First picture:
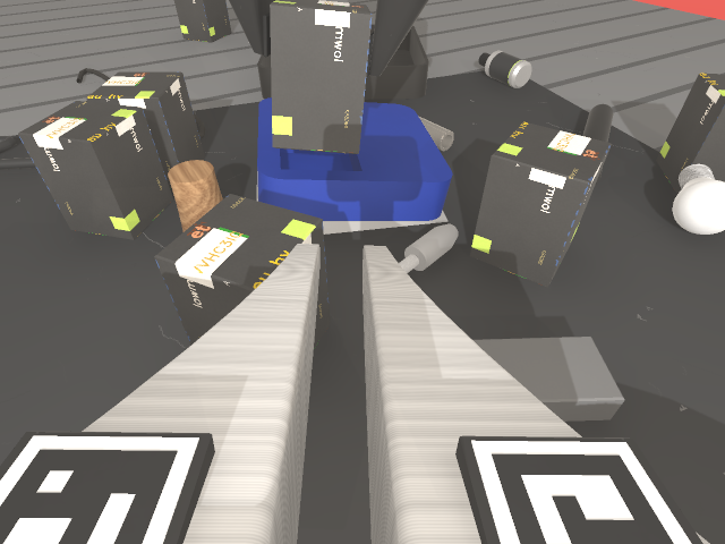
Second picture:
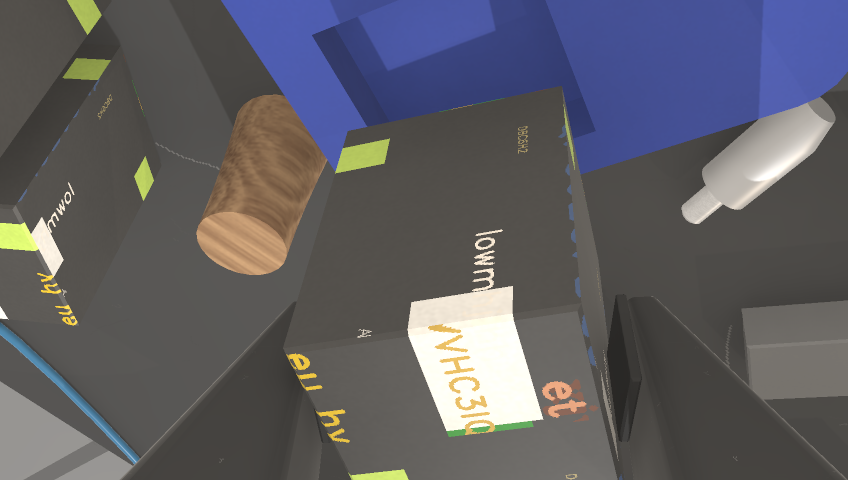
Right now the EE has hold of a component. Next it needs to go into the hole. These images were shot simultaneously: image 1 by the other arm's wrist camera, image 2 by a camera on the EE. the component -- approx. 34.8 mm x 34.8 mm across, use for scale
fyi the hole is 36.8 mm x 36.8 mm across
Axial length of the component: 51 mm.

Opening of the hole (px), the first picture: (318, 150)
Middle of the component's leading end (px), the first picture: (318, 137)
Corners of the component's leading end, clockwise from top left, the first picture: (283, 122), (355, 128), (357, 154), (274, 148)
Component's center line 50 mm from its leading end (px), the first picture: (323, 6)
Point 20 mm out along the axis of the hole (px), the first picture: (321, 110)
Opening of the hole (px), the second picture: (459, 85)
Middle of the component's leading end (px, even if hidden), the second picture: (478, 195)
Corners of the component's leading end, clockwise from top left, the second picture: (352, 131), (558, 88), (594, 255), (411, 285)
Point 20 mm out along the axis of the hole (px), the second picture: (459, 159)
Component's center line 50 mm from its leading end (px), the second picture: (464, 426)
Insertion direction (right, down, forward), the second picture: [0.03, -0.70, 0.72]
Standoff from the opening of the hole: 13.3 mm
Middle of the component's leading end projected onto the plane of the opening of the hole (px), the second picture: (476, 147)
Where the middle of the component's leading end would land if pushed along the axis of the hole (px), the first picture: (316, 164)
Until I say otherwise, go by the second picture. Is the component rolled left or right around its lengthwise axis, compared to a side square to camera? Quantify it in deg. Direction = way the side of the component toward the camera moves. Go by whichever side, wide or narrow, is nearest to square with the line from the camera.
Left, 17 deg
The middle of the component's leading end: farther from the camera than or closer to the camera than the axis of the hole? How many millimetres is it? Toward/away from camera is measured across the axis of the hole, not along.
Farther, 13.4 mm
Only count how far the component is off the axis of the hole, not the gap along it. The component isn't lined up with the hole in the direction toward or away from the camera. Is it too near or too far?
Too far
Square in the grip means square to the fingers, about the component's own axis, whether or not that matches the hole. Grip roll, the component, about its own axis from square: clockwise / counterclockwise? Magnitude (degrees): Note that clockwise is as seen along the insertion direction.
Counterclockwise, 13 deg
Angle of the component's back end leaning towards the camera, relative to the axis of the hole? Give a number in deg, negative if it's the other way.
6
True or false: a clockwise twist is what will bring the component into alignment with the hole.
False
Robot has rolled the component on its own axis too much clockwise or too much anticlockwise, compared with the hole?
clockwise
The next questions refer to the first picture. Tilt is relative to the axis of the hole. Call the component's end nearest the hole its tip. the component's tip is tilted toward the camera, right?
yes
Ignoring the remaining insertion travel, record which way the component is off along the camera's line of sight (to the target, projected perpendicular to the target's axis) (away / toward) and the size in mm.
Toward, 13.7 mm
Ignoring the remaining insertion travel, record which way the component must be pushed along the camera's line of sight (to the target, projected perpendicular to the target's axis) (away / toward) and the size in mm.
Away, 13.7 mm
